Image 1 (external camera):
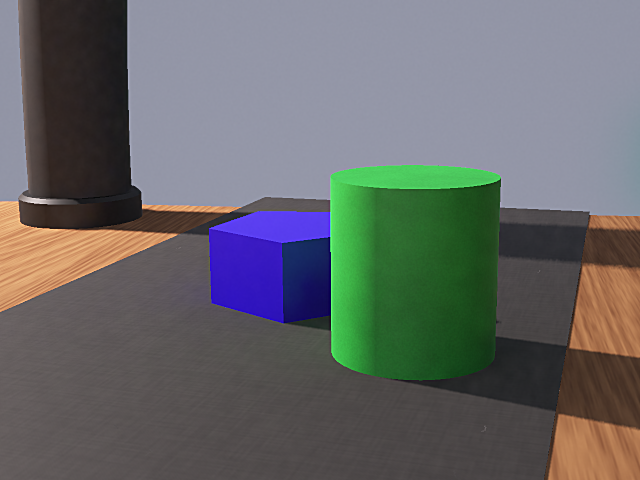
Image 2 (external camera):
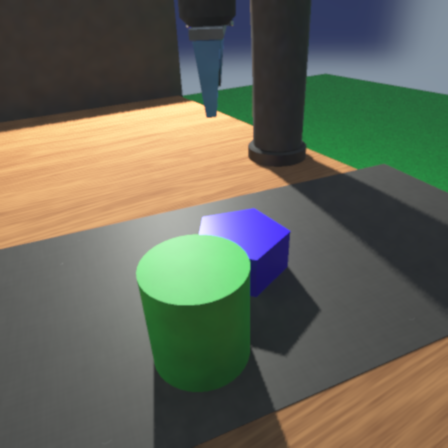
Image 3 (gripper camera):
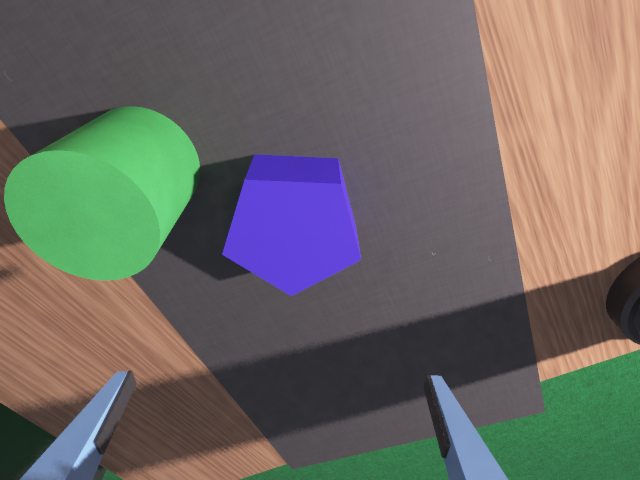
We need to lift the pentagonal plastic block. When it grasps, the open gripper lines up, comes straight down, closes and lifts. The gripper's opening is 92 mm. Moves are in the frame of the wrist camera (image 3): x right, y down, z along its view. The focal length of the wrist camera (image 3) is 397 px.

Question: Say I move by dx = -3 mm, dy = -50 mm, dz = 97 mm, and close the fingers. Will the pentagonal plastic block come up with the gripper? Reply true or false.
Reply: false

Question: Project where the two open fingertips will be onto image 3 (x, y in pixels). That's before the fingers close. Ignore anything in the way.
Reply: [210, 227] and [374, 230]
